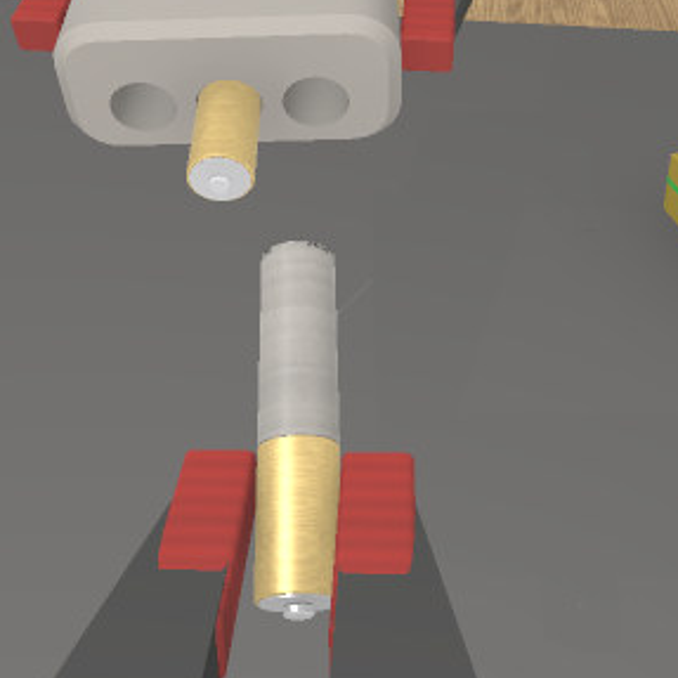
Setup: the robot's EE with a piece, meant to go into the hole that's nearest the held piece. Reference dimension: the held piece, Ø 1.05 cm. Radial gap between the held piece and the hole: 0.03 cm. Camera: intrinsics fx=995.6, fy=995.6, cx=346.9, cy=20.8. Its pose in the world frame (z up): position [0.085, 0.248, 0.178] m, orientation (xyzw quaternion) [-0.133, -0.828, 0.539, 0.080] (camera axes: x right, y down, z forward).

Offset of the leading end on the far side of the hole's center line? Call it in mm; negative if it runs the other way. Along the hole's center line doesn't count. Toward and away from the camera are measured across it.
2.6

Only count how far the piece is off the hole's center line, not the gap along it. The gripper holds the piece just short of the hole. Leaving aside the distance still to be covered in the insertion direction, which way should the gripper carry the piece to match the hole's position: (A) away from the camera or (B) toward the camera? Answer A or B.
B

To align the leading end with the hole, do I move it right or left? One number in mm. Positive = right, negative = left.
2.0

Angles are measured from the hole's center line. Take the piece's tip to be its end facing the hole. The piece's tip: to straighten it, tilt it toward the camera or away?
Away, by 11°.

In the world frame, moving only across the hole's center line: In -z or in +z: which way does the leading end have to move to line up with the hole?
+z

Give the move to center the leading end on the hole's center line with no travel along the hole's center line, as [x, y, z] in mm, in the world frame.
[-1.8, 1.2, 2.4]

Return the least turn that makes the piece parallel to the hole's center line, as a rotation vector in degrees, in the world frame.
[11, -4, -1]

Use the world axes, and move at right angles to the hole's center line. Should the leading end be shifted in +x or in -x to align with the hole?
-x
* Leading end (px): x=298, y=256
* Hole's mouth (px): x=315, y=102
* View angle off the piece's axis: 63°
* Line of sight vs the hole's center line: 43°
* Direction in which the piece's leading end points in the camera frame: [-0.03, -0.76, 0.65]
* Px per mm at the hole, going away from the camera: 4.4

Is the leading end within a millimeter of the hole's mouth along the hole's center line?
No
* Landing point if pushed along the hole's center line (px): x=303, y=113
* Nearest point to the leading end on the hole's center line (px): x=312, y=245
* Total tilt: 11°
